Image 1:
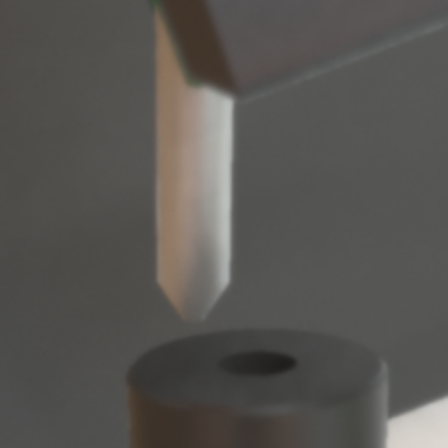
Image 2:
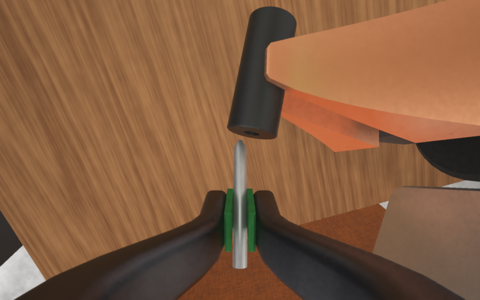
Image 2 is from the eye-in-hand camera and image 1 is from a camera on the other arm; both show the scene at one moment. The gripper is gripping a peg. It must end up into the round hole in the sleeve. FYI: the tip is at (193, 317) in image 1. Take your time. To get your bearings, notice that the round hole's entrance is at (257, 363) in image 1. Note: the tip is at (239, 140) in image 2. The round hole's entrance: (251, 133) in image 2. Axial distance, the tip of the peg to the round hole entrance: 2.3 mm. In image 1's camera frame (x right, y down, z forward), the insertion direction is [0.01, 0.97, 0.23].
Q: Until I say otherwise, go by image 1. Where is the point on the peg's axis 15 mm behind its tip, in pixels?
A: (194, 94)
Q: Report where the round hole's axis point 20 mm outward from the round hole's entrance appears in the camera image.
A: (252, 44)
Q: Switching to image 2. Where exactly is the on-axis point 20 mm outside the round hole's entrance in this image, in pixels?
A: (240, 193)
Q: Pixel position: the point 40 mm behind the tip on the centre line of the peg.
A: (239, 263)
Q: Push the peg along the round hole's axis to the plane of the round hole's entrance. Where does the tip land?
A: (241, 133)
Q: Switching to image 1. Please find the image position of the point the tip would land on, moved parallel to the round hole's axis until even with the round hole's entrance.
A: (194, 351)
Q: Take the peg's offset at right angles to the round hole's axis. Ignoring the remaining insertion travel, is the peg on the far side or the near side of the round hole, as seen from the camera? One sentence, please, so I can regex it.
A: It is on the far side.
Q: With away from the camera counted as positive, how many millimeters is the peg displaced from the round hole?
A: 3 mm
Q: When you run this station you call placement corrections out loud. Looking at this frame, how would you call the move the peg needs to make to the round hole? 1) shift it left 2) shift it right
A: 2
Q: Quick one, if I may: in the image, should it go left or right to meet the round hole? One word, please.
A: right
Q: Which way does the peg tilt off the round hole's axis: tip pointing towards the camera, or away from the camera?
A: Away
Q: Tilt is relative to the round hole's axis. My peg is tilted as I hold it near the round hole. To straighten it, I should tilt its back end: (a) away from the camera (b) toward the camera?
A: a
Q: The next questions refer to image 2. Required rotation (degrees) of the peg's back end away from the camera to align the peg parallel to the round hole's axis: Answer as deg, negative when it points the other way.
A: 1
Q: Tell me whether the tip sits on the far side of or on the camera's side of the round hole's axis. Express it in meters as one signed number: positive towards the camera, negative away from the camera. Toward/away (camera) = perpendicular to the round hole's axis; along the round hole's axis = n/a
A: -0.004
